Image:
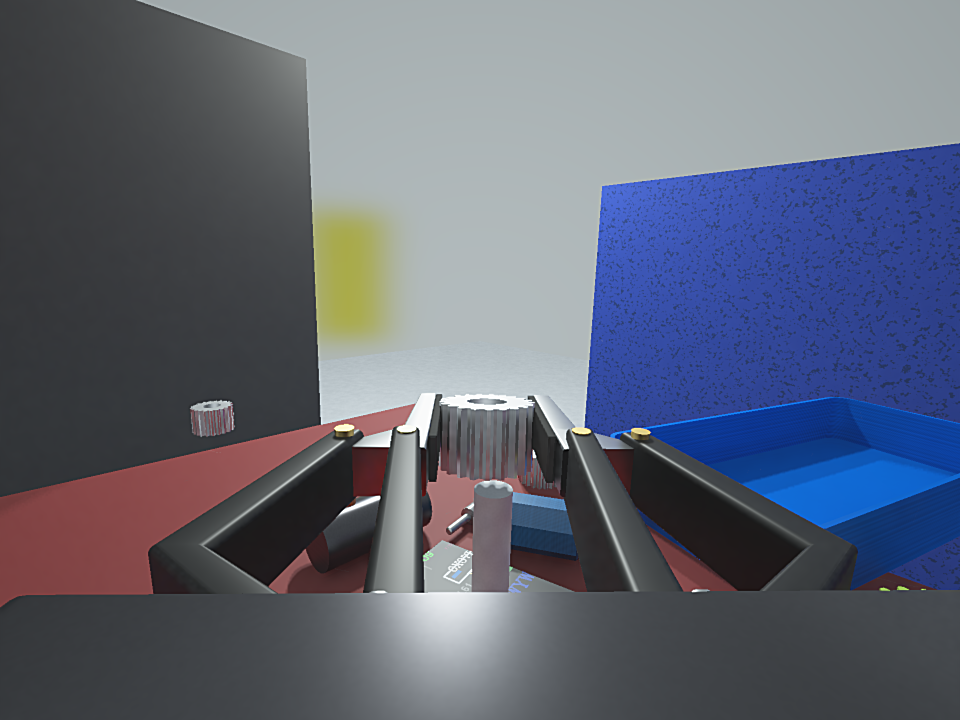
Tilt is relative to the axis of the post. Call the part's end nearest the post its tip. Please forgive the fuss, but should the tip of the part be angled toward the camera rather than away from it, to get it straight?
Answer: No

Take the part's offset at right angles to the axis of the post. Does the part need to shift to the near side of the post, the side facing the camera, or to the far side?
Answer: far

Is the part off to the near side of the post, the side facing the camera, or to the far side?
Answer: near

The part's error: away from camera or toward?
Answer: Toward the camera.

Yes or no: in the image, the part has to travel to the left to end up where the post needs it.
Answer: No

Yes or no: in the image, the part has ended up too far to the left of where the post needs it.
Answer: Yes
